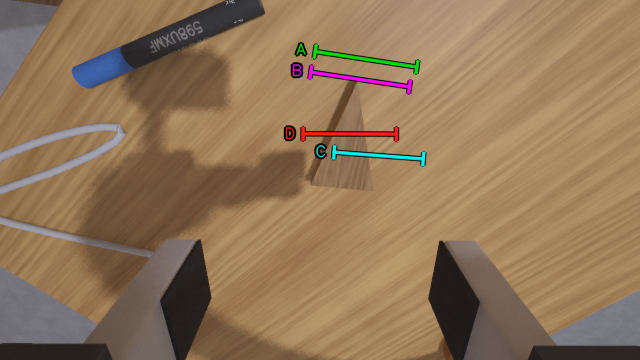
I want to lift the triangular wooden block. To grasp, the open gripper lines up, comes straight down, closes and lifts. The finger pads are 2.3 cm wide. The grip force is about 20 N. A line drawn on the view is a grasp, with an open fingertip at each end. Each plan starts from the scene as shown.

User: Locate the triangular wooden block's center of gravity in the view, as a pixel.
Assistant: [345, 152]

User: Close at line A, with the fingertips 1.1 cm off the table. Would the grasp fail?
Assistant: Yes.

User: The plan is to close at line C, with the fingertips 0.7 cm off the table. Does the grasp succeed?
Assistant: No.
